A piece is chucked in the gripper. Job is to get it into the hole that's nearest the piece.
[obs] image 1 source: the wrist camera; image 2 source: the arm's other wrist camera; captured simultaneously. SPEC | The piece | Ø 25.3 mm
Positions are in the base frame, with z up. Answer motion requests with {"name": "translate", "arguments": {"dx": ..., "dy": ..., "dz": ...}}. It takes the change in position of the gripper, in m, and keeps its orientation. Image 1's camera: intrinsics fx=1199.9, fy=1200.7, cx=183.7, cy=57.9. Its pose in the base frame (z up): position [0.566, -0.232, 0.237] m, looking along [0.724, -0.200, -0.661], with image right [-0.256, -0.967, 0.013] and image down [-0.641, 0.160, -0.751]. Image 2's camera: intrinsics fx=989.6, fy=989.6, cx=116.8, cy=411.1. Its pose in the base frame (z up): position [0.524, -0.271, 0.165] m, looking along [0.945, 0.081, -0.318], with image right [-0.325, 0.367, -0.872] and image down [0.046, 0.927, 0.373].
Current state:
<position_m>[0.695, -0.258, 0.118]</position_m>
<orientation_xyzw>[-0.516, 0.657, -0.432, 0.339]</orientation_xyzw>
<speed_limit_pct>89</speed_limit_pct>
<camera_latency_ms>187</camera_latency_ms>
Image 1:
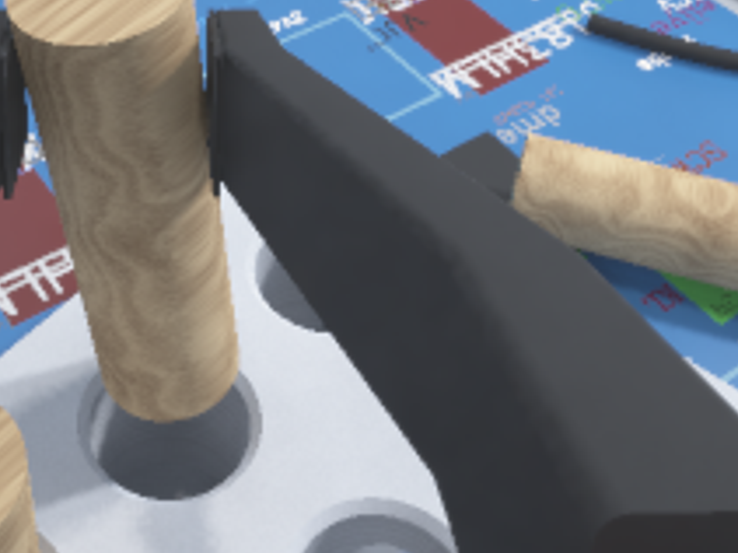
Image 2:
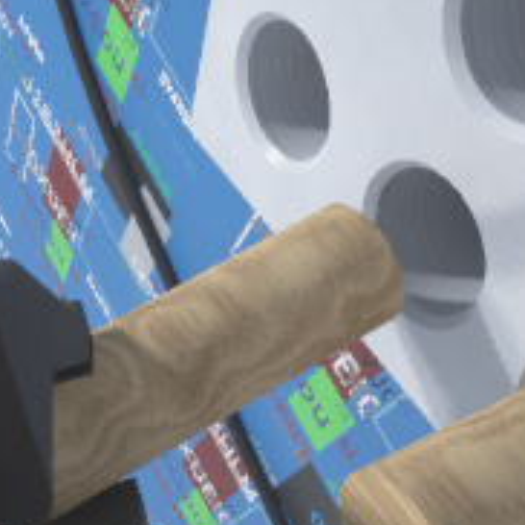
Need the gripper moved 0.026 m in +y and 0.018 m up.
{"name": "translate", "arguments": {"dx": 0.000, "dy": 0.026, "dz": 0.018}}
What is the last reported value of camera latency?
187 ms
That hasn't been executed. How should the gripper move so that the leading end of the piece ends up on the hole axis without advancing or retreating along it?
{"name": "translate", "arguments": {"dx": -0.005, "dy": 0.001, "dz": 0.000}}
